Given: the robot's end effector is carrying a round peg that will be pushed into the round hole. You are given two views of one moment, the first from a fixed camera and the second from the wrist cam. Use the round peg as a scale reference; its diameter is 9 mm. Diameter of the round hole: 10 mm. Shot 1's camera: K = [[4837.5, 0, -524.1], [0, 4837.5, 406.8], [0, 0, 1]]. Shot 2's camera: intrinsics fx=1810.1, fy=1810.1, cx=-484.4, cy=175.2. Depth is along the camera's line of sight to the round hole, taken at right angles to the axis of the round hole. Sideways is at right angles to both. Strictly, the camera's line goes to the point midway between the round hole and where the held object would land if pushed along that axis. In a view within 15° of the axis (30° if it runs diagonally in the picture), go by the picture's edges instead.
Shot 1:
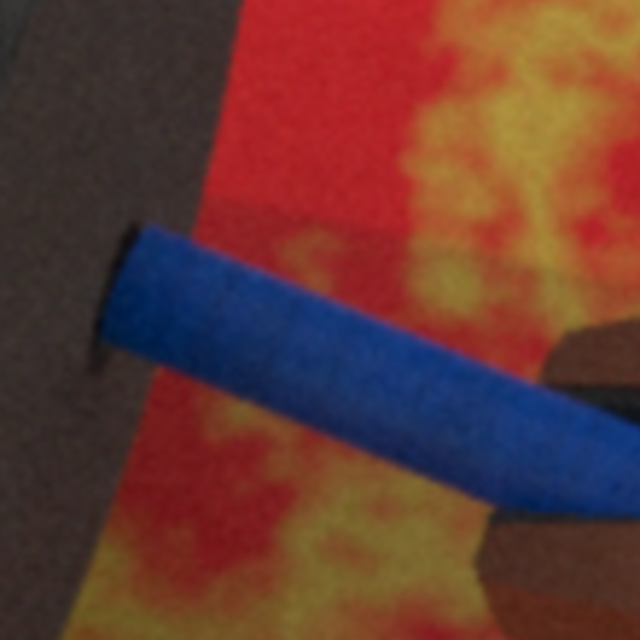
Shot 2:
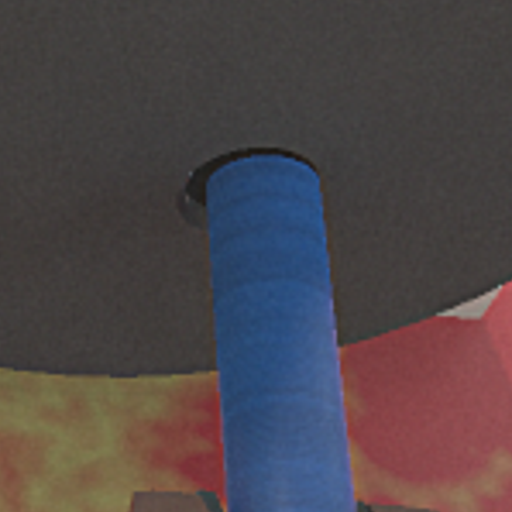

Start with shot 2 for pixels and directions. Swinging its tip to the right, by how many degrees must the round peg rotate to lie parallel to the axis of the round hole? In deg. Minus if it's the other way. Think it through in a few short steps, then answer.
Tip at (262, 188)
20 mm back along its center line: (280, 391)
If it were straight, that would be at (316, 383)
The difference has a component of 37.6 px to the left
At about 13.73 px/mm, that's 37.6 / 13.73 = 2.7 mm
Its tail end leans asin(2.7 / 20) = 8° that way, so its tip points to the right
Answer: -8
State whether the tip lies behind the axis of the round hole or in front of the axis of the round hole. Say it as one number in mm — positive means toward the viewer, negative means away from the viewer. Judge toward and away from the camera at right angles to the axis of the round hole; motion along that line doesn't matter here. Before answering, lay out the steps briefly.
Shot 2: tip at (262, 188), round hole at (247, 192)
Shot 1: tip at (128, 283), round hole at (114, 300)
Let g be the gap along the axis, d the offset away from shot 2's camera, and s the offset to the right in shot 2
s ≈ 1.2 mm
In shot 2 it looks -0.1 mm out along the axis: 0.78 g + 0.62 d = -0.1
In shot 1 it looks 0.6 mm out along the axis: 0.99 g + 0.17 d + 0.03 s = 0.6
Solving: g = 0.8 mm, d = -1.1 mm
Answer: 1.1
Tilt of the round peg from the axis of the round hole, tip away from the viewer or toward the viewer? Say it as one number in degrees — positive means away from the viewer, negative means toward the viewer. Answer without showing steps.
-1
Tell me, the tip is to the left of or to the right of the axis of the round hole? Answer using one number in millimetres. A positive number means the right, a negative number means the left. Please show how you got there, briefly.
Tip at (262, 188), round hole at (247, 192)
Gap along the axis ≈ 0.8 mm
Pushed straight in, it lands at (260, 181)
Its miss has a component of 15.6 px to the right
Scale that way ≈ 12.54 px/mm
Offset = 15.6 / 12.54 = 1.2 mm
Answer: 1.2
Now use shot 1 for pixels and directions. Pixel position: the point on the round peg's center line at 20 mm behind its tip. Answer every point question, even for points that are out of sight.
(392, 394)
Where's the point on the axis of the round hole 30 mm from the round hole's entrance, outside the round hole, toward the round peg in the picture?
(532, 411)
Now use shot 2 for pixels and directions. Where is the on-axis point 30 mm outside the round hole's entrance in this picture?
(329, 496)
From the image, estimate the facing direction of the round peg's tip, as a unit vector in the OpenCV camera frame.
[0.17, -0.80, 0.58]
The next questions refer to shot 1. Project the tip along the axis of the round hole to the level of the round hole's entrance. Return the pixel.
(117, 280)
